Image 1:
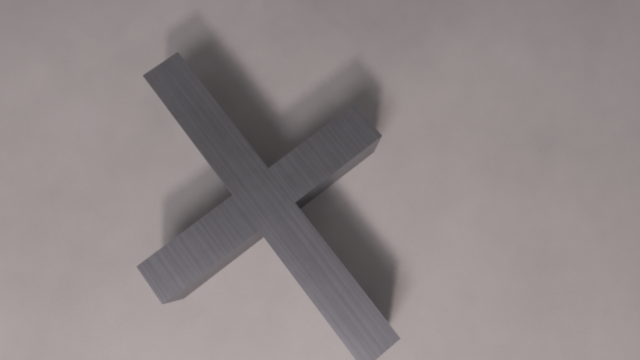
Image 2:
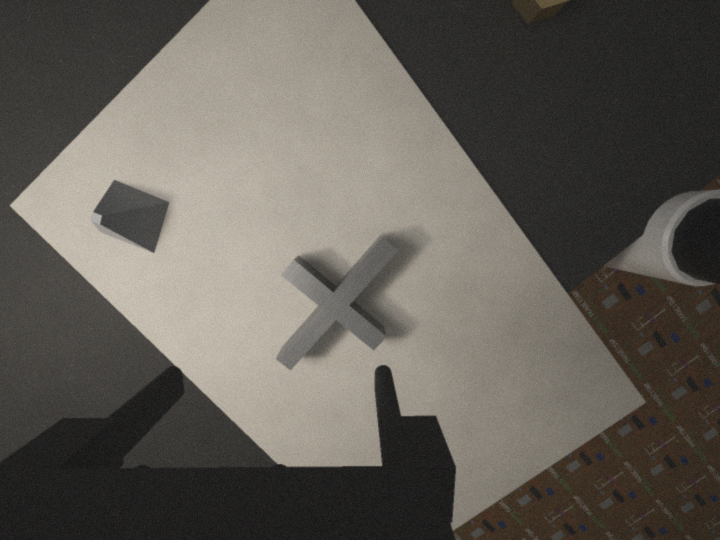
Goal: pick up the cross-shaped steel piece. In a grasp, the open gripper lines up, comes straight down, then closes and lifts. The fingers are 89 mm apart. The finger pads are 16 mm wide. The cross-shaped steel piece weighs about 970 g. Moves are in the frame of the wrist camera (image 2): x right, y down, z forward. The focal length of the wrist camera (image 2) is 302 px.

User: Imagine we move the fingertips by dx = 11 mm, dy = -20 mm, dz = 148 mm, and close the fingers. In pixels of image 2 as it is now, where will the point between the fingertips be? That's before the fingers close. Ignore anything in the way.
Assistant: [332, 303]

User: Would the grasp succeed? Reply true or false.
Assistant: true
